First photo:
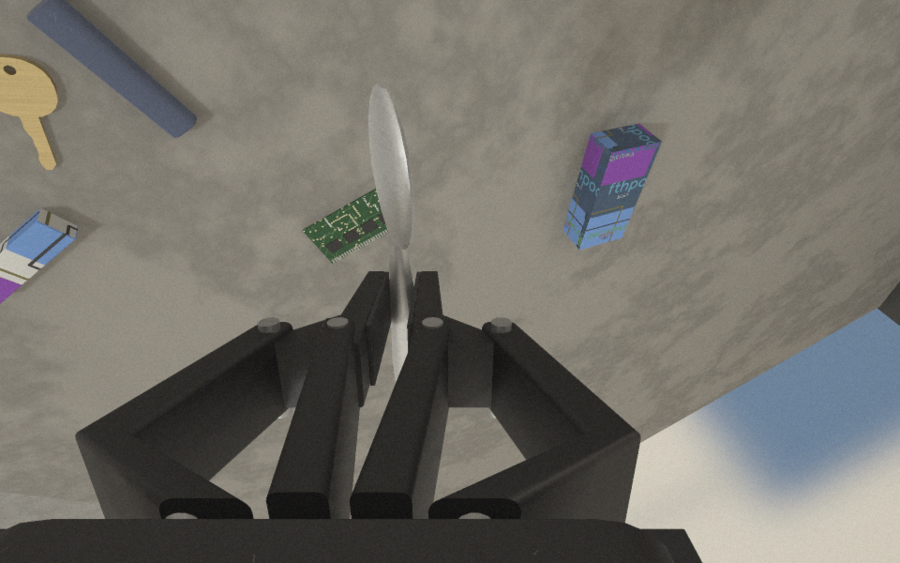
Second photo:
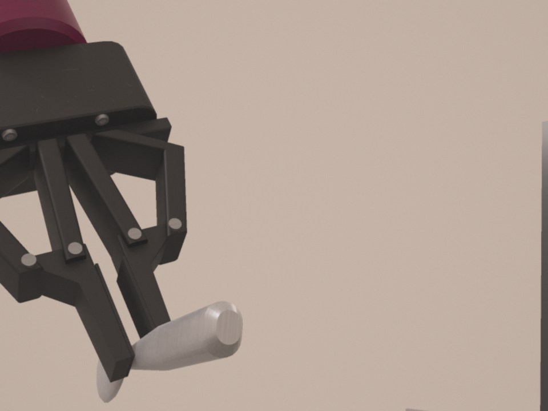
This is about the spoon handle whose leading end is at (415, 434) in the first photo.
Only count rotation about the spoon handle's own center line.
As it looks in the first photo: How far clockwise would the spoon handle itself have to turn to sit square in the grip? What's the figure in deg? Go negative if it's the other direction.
23.8

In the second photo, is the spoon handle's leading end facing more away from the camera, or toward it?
Toward

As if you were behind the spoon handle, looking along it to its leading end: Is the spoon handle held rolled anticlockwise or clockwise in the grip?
Anticlockwise

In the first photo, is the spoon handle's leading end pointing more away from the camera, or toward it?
Away

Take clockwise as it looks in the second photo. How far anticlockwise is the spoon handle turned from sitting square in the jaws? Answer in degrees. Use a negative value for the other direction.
-23.8
